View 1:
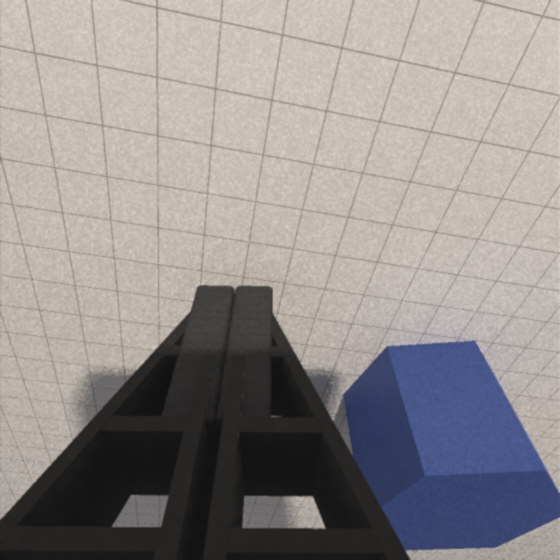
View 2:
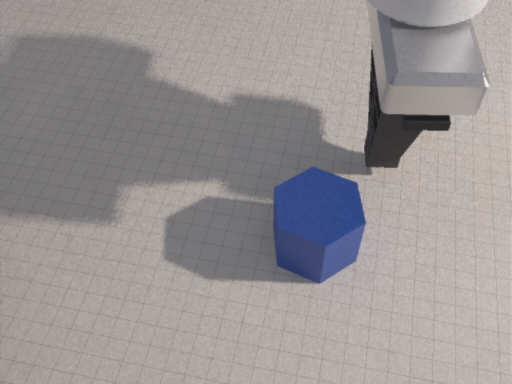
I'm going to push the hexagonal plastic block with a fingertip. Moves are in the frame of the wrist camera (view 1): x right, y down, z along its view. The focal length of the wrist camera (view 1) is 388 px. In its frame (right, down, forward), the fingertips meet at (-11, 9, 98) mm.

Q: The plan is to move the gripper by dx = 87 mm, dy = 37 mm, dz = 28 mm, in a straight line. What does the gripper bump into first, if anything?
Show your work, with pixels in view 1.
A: Path of the gripper's tip: (237, 315) to (514, 422)
Height above the table: 10 mm to 10 mm
After 30 mm, a finger hits the hexagonal plastic block at (418, 481).
Answer: The hexagonal plastic block
